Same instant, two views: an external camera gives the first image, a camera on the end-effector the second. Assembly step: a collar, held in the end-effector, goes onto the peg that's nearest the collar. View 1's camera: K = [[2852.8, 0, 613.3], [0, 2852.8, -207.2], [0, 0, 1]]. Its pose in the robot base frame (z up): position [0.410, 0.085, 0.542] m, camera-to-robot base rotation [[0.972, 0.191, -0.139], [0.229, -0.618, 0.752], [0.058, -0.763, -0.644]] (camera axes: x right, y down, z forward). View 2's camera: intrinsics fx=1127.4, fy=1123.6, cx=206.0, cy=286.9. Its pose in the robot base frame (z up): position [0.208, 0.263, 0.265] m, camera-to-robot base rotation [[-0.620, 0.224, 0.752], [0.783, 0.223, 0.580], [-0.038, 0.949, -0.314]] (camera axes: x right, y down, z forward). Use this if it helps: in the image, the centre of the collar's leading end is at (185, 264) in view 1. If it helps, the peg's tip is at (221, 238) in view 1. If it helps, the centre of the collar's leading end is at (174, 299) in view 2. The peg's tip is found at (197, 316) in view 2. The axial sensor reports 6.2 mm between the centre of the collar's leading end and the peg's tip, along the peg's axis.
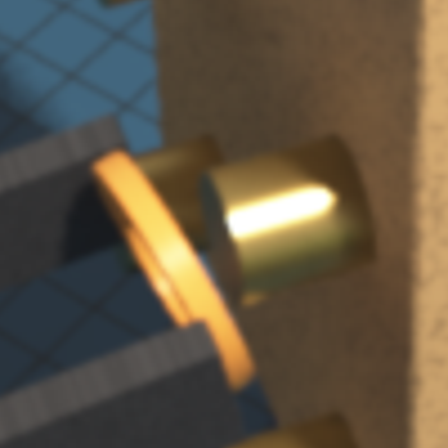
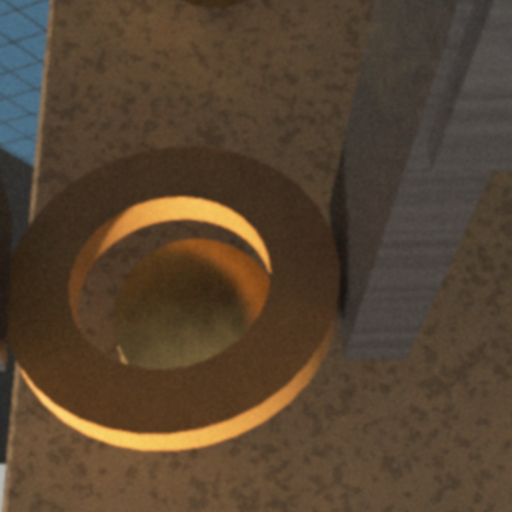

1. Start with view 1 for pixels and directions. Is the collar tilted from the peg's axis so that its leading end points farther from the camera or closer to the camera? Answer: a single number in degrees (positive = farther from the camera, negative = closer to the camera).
-5
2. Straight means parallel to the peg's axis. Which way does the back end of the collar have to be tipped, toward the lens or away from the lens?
Toward the lens
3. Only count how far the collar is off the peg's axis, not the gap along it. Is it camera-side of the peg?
Yes.
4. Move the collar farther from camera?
Yes
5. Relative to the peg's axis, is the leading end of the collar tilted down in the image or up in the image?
Up
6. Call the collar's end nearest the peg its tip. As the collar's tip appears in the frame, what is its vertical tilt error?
Tip tilted up
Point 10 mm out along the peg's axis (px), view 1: (154, 258)
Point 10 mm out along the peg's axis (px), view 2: (197, 290)
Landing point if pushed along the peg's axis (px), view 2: (175, 315)
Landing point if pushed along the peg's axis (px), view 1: (227, 251)
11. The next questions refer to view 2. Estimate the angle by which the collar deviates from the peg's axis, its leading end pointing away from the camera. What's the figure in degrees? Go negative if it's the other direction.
-14
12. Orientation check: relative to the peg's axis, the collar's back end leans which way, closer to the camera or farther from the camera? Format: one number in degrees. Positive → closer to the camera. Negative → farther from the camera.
-14
